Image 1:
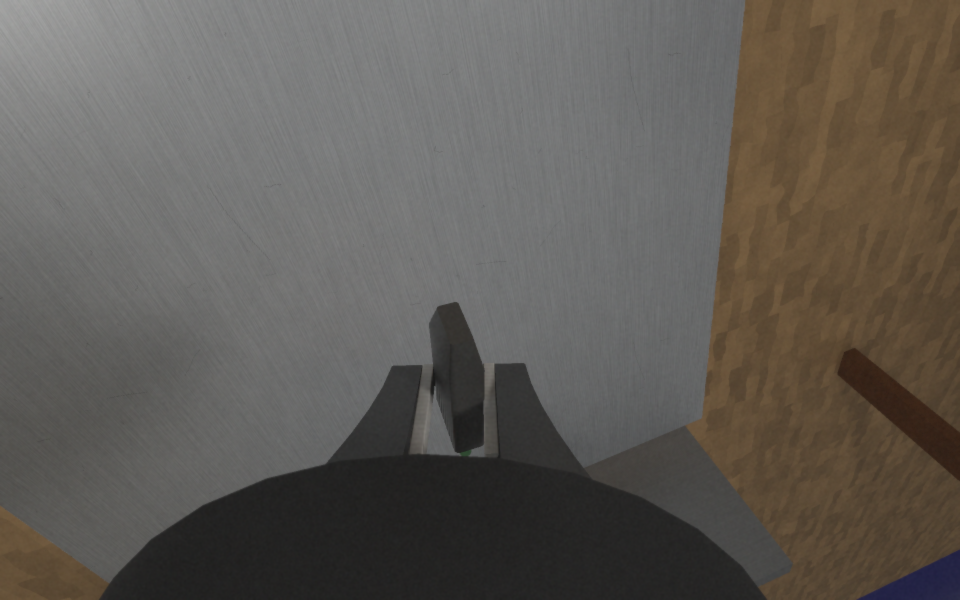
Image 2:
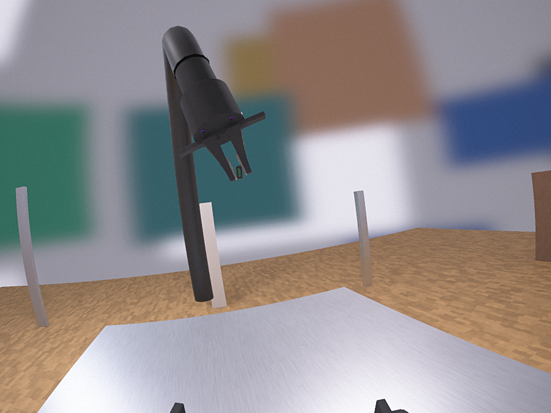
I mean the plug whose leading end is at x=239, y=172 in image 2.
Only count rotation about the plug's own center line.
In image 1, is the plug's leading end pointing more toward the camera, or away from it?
Away
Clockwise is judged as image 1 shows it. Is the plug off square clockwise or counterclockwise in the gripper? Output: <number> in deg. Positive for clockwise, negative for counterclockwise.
-18
